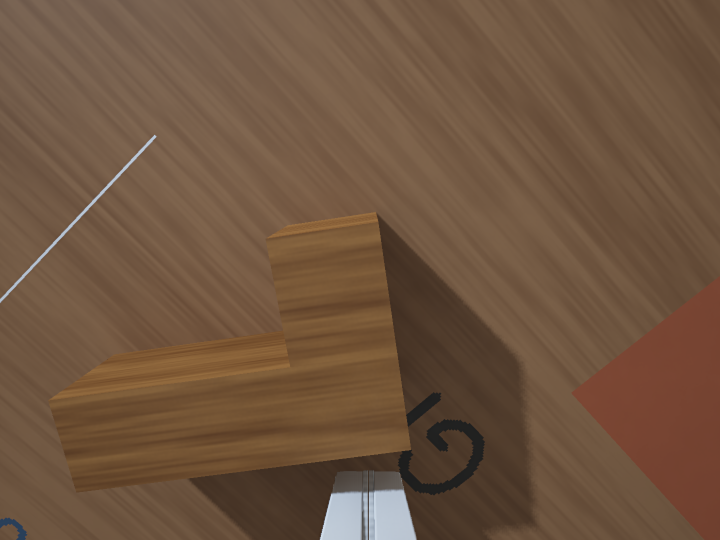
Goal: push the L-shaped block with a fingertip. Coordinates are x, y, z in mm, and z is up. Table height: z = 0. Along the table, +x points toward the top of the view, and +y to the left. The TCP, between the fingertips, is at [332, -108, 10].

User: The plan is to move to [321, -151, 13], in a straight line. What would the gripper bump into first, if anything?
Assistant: Nothing

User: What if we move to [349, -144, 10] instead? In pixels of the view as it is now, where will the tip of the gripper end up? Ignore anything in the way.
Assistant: [511, 420]
